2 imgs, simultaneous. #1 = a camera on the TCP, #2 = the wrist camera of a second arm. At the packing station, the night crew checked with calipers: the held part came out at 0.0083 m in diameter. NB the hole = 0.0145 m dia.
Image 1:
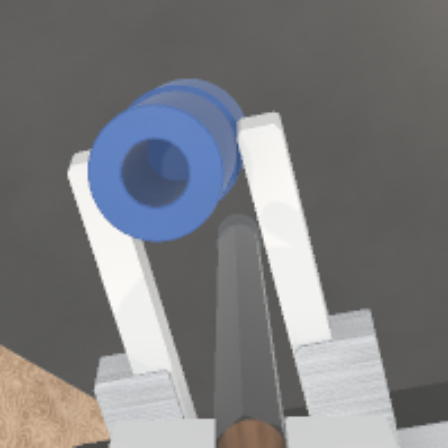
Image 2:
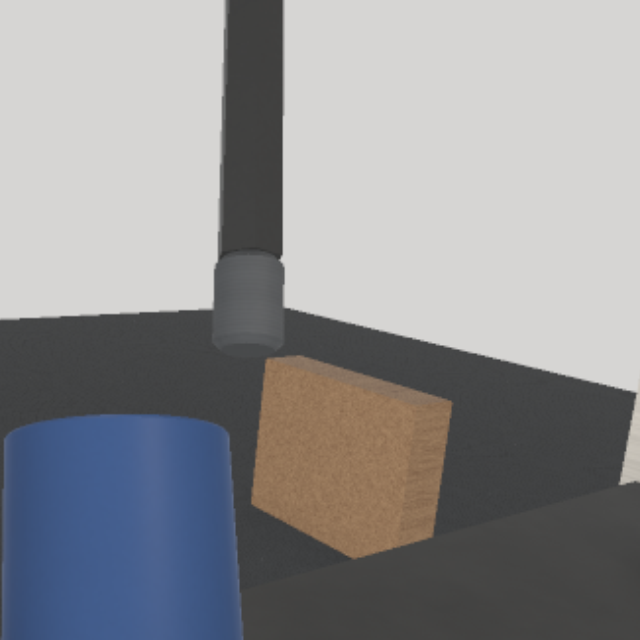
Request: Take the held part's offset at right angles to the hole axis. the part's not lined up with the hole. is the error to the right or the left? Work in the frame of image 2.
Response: to the right

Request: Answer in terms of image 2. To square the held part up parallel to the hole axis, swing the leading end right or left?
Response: right

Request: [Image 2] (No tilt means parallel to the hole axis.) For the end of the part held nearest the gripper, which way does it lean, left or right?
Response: right

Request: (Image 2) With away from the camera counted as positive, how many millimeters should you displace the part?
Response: 12.9 mm

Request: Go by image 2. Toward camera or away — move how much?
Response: 12.9 mm away from the camera.
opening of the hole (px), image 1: [154, 173]
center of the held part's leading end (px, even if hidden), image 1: [238, 233]
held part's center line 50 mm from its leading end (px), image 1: [243, 309]
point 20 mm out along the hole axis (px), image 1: [137, 190]
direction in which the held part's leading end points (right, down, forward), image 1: [0.03, -0.02, 1.00]
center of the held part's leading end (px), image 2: [247, 350]
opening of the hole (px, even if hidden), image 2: [116, 437]
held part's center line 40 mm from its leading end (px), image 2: [252, 56]
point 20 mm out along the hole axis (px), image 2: [112, 294]
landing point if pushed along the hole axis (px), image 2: [252, 411]
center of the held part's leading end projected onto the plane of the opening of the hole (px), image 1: [241, 225]

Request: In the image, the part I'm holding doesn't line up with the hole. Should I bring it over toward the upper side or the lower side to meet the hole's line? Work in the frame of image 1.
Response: upper

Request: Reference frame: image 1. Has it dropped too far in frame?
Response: Yes
